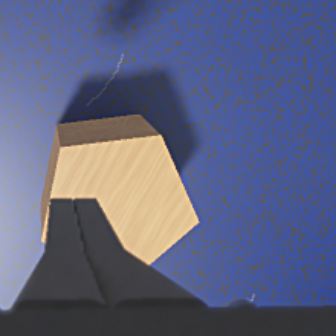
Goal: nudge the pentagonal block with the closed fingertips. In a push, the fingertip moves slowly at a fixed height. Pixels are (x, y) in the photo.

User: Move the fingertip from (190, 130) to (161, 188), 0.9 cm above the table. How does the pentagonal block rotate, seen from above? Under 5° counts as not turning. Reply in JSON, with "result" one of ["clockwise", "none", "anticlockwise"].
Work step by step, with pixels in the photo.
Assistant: In the photo, it goes mostly down.
The center of mass is at (110, 189). Projected to the push's height, it's at (106, 180).
The push's line passes right of the center of mass.
Pushing down, right of the center of mass, turns it clockwise.
Answer: {"result": "clockwise"}
